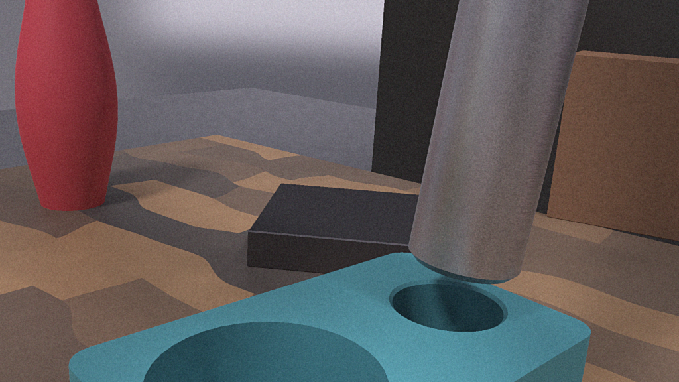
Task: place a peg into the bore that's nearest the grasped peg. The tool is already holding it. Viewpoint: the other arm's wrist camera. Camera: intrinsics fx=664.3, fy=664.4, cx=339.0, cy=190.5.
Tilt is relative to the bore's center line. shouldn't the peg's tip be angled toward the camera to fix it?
no
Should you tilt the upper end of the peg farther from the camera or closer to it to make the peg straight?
closer
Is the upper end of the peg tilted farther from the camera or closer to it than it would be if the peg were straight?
farther
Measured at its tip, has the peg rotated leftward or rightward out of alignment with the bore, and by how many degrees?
Leftward, 6°
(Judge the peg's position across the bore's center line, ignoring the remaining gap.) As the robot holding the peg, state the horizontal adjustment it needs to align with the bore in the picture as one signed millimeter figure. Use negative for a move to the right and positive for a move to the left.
+3 mm
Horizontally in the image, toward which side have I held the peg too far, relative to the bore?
The right.
